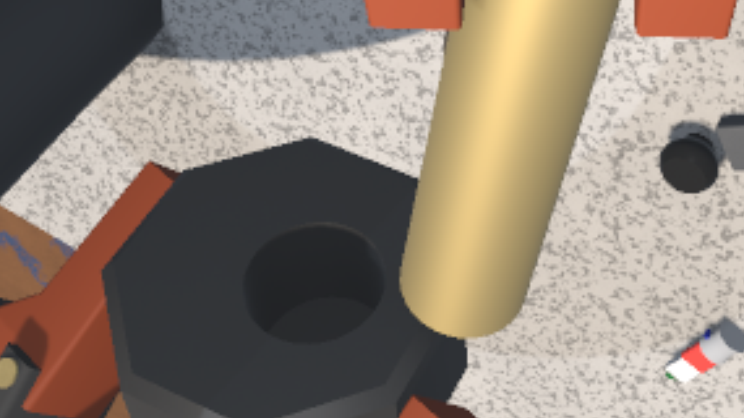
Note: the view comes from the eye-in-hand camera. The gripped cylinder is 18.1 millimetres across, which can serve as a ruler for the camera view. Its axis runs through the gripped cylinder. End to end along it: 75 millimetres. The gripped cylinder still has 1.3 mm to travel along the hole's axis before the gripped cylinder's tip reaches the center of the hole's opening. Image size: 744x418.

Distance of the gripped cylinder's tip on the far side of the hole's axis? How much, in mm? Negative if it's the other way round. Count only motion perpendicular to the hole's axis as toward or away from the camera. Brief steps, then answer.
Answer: Tip at (461, 289), hole at (314, 280)
Gap along the axis ≈ 1.3 mm
Pushed straight in, it lands at (461, 294)
Its miss has a component of 32.7 px toward the camera
Scale that way ≈ 5.95 px/mm
Offset = 32.7 / 5.95 = 5.5 mm
Final answer: -5.5

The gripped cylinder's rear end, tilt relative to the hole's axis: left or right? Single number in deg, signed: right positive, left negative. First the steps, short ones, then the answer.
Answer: Tip at (461, 289)
50 mm back along its center line: (522, 55)
If it were straight, that would be at (452, 51)
The difference has a component of 68.5 px right
At about 8.44 px/mm, that's 68.5 / 8.44 = 8.1 mm
Its rear end leans asin(8.1 / 50) = 9° that way, so its tip points left
Final answer: 9

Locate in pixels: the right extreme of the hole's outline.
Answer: (385, 271)

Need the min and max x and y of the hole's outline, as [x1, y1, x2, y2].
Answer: [242, 222, 385, 343]

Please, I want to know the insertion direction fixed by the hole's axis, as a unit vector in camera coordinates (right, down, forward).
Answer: [-0.02, 0.72, 0.69]

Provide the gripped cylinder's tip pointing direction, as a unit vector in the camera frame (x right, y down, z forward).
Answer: [-0.19, 0.71, 0.68]

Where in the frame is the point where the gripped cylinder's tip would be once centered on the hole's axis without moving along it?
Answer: (313, 275)
